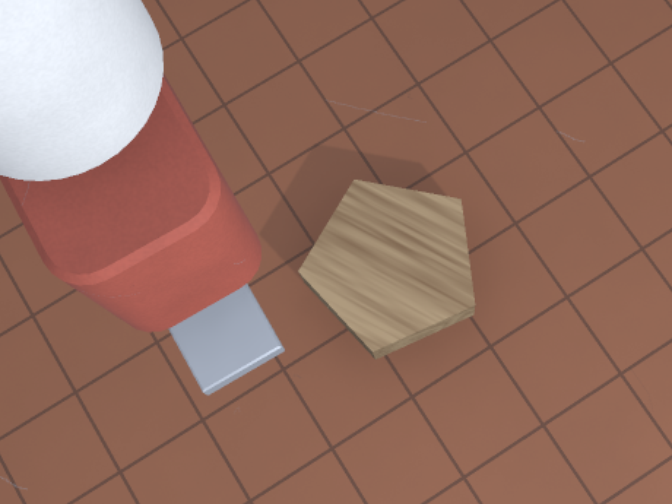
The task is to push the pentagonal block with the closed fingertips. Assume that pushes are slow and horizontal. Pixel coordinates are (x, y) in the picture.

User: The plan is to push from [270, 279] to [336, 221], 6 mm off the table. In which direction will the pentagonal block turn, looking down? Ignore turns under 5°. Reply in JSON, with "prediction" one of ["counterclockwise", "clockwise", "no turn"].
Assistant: {"prediction": "clockwise"}
